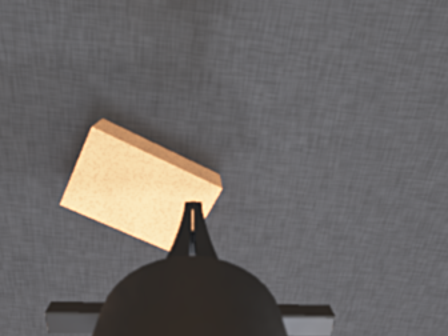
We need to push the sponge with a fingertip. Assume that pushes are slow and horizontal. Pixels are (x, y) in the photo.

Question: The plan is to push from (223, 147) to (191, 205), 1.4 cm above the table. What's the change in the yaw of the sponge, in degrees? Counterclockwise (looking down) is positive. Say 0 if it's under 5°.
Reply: -26
